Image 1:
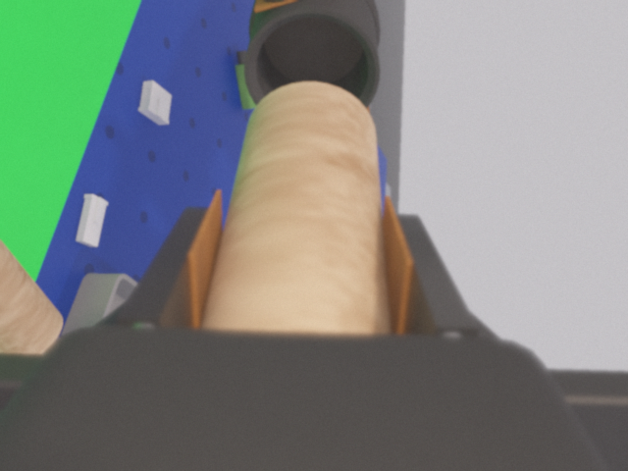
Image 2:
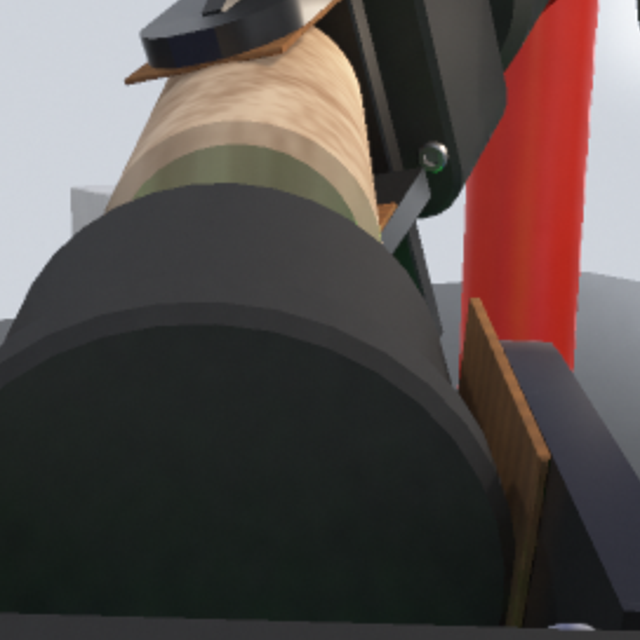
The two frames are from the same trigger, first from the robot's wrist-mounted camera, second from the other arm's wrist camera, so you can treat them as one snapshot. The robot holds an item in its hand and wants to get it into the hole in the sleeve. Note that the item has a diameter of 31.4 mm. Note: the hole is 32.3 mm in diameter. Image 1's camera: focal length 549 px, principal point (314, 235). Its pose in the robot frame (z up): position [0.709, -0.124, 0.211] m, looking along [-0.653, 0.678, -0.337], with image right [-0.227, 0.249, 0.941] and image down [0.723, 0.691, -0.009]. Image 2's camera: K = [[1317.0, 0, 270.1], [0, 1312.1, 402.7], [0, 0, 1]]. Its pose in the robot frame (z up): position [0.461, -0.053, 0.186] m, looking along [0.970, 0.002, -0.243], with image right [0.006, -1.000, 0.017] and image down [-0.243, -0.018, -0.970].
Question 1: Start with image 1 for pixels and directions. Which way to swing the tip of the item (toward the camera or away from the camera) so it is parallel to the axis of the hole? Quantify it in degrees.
toward, 1°

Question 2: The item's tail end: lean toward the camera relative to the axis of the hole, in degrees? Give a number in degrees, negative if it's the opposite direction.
1

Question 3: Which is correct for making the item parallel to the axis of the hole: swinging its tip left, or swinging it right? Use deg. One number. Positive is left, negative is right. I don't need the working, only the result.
1

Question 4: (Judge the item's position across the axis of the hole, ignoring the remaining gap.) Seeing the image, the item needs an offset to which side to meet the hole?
The left

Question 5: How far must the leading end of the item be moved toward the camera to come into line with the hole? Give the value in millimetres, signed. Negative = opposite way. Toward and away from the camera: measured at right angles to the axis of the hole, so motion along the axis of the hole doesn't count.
-0.5

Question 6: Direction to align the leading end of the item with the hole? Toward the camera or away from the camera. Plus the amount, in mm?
away, 0.5 mm
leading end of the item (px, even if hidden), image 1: (311, 136)
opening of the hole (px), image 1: (311, 76)
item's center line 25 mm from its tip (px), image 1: (306, 202)
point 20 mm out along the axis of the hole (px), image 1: (309, 114)
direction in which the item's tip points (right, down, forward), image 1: [0.04, -0.69, 0.72]
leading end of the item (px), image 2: (238, 267)
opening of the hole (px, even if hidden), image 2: (225, 395)
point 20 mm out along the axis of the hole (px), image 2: (233, 310)
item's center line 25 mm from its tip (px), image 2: (249, 200)
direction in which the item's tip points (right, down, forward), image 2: [-0.03, 0.43, -0.90]
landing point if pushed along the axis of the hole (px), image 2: (228, 385)
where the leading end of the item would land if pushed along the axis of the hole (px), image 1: (314, 74)

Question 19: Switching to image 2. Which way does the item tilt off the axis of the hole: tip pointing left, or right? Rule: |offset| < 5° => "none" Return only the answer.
none
